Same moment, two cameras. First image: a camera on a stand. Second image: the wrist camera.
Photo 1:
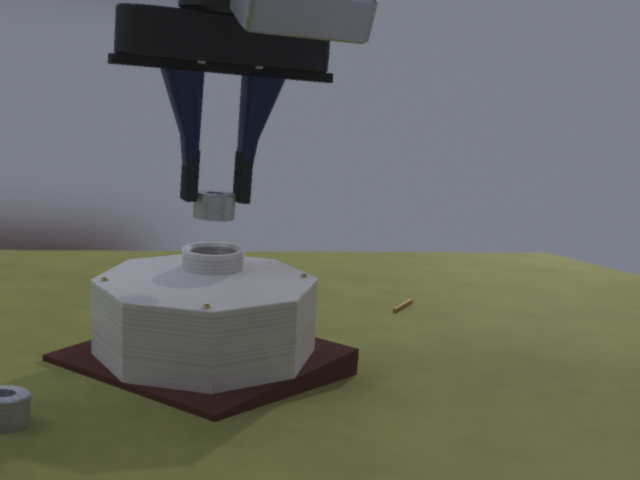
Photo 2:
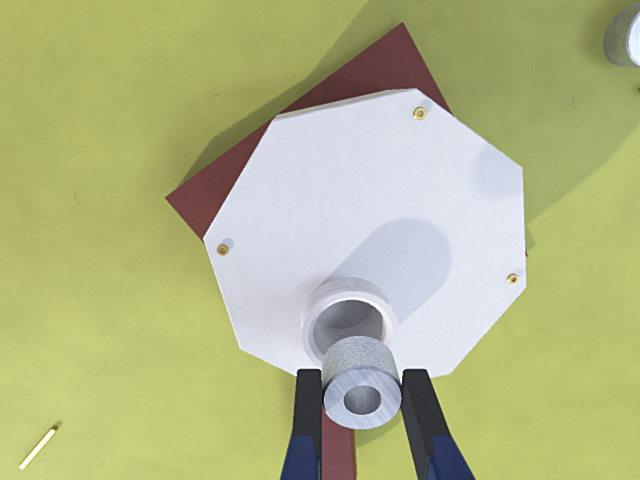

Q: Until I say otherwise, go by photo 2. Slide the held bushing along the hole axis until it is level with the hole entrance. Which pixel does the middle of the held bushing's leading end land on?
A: (350, 335)
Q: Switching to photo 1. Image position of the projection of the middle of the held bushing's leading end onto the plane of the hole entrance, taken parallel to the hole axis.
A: (213, 248)
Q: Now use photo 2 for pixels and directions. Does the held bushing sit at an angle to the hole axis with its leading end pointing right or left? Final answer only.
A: right
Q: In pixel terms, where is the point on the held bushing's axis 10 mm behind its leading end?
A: (360, 387)
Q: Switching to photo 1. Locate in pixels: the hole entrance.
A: (213, 248)
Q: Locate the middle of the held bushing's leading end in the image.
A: (213, 218)
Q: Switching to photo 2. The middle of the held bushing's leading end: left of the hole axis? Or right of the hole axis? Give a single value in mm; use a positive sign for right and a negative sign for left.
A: 0
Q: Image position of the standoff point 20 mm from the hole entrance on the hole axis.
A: (358, 368)
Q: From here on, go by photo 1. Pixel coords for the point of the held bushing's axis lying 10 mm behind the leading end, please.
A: (214, 201)
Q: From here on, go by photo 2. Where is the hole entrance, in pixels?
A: (350, 335)
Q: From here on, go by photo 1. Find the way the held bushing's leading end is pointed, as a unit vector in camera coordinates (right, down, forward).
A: [-0.08, 0.98, 0.16]
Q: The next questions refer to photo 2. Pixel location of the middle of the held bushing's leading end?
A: (358, 366)
